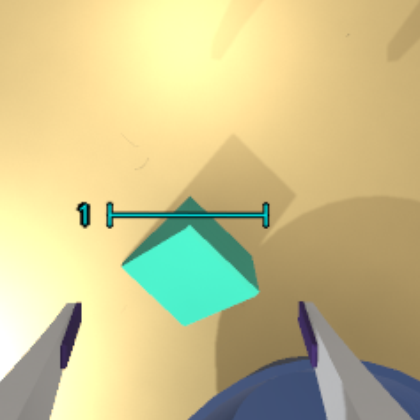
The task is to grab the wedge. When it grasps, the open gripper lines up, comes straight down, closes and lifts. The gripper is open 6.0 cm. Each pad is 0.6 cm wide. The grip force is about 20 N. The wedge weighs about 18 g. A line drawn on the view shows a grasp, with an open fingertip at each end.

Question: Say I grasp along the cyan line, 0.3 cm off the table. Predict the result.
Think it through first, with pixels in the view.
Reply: Open fingertips: (109, 214) and (265, 215)
Way in: clear.
The fingers overlap it by 2.4 cm from their tips.
They meet a corner or a slope.
That's too steep for friction to hold.
Answer: It slips out as the fingers close.
